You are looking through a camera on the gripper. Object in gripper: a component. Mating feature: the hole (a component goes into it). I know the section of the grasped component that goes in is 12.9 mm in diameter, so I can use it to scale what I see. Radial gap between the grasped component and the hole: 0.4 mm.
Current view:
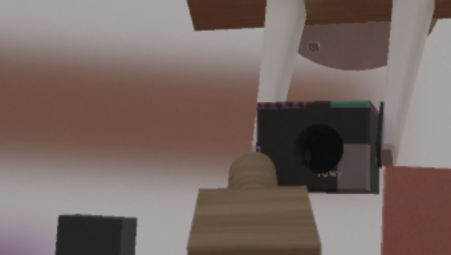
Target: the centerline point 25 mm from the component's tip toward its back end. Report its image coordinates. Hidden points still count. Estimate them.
[253, 200]
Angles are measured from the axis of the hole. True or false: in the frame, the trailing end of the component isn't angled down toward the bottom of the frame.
False
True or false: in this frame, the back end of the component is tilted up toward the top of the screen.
False
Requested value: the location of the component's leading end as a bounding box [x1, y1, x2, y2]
[234, 155, 269, 189]
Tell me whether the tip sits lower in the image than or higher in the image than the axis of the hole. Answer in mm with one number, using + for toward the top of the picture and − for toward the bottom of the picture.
-6.4
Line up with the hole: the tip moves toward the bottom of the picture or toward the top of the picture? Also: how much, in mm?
6.4 mm up
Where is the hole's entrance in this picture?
[318, 148]
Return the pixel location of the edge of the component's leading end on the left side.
[234, 174]
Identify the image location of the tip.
[252, 172]
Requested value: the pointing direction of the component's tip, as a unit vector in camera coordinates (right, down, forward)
[-0.01, -0.20, 0.98]
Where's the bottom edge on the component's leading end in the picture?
[252, 189]
